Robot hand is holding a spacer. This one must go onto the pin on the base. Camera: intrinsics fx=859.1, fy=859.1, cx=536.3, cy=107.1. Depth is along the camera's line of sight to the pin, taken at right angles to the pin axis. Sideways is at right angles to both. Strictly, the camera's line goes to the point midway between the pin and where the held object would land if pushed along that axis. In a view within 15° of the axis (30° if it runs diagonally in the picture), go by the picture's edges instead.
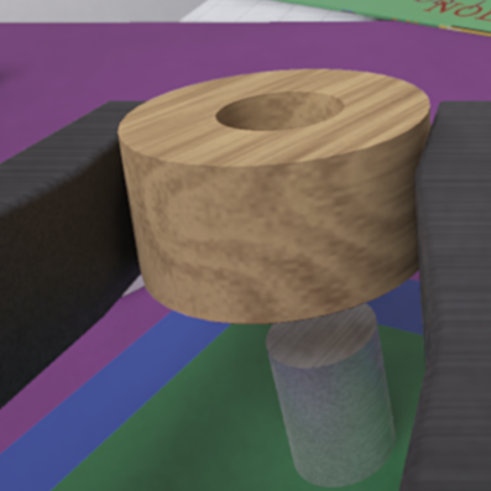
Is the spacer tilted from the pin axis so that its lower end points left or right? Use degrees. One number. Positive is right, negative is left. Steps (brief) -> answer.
Lower end at (294, 247)
20 mm back along its center line: (282, 120)
If it were straight, that would be at (269, 127)
The difference has a component of 13.3 px right
At about 7.48 px/mm, that's 13.3 / 7.48 = 1.8 mm
Its rear end leans asin(1.8 / 20) = 5° that way, so its lower end points left
=> -5

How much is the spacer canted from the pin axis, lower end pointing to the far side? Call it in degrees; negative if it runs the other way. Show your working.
Lower end at (294, 247)
20 mm back along its center line: (282, 120)
If it were straight, that would be at (269, 127)
The difference has a component of 5.4 px to the far side
At about 2.92 px/mm, that's 5.4 / 2.92 = 1.8 mm
Its rear end leans asin(1.8 / 20) = 5° that way, so its lower end points to the near side
=> -5

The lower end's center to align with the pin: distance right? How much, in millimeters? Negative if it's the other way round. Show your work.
Lower end at (294, 247), pin at (321, 330)
Gap along the axis ≈ 13.0 mm
Pushed straight on, it lands at (309, 317)
Its miss has a component of 10.0 px left
Scale that way ≈ 6.83 px/mm
Offset = 10.0 / 6.83 = 1.5 mm
=> 1.5

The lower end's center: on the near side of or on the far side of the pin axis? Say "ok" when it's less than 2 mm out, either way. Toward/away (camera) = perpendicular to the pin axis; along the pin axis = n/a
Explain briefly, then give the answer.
Lower end at (294, 247), pin at (321, 330)
Gap along the axis ≈ 13.0 mm
Pushed straight on, it lands at (309, 317)
Its miss has a component of 15.1 px to the far side
Scale that way ≈ 3.99 px/mm
Offset = 15.1 / 3.99 = 3.8 mm
=> far side

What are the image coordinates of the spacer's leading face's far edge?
(283, 193)

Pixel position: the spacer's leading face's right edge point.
(431, 226)

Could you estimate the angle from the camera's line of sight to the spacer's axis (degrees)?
63

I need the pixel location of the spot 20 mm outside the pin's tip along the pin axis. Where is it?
(299, 217)
